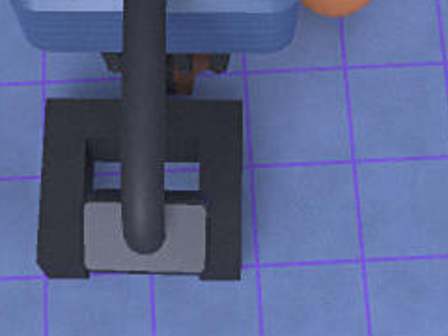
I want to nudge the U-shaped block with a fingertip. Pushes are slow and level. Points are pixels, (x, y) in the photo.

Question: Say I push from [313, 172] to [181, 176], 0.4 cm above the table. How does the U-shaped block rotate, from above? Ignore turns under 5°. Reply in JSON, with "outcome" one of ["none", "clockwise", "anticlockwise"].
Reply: {"outcome": "none"}
